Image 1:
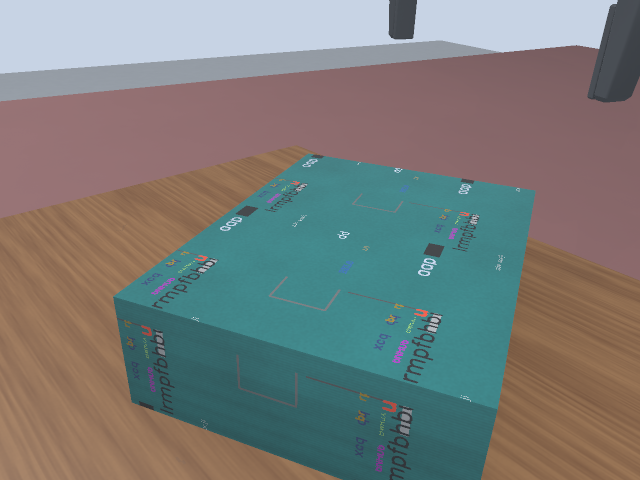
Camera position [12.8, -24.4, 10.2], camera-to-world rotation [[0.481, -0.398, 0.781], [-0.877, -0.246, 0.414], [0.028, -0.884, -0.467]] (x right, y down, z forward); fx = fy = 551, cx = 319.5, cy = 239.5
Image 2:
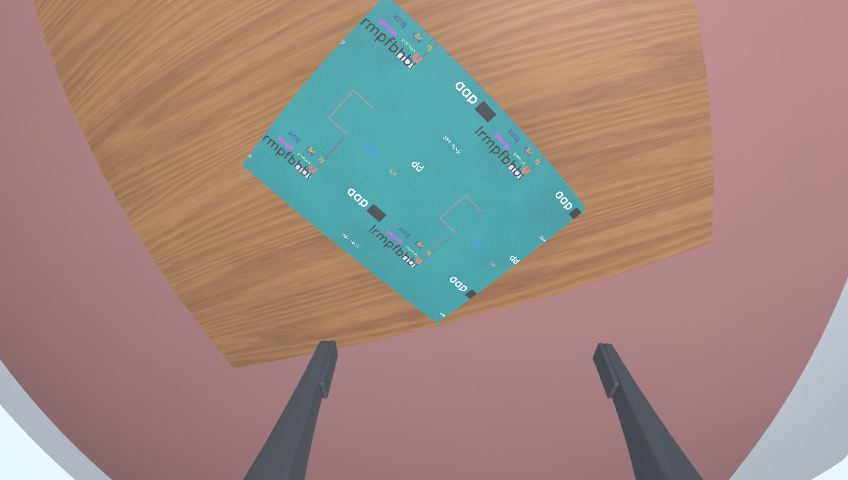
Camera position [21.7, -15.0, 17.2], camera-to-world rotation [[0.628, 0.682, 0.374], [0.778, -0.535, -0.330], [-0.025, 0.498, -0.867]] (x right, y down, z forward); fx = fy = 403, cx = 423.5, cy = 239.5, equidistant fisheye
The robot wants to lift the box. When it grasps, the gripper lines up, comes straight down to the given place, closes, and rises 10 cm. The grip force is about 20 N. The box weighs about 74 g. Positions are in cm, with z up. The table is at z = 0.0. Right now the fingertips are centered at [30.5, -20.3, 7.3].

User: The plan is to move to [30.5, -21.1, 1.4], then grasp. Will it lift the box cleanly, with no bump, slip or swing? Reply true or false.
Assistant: false
